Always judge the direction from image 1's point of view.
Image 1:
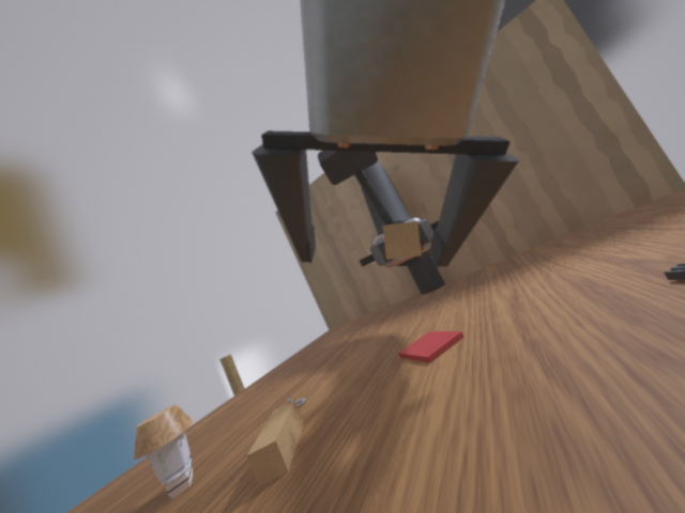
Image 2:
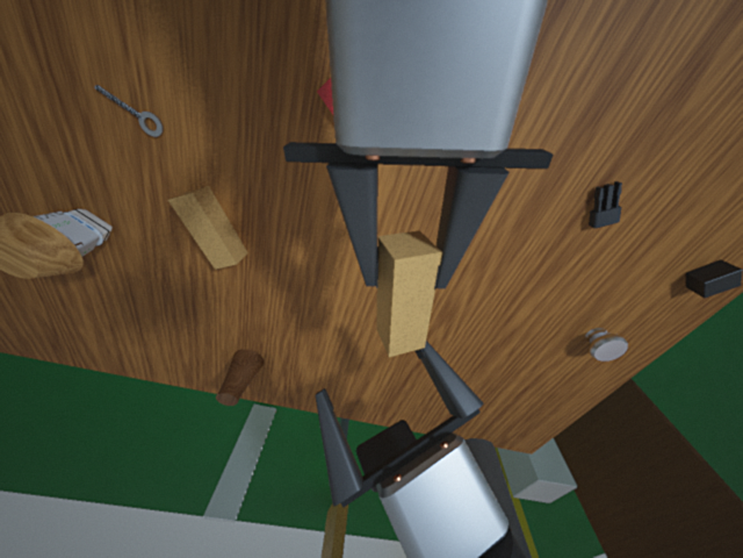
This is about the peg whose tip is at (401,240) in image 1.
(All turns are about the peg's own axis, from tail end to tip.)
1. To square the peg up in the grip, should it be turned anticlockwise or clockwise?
anticlockwise
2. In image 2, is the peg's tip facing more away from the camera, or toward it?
away
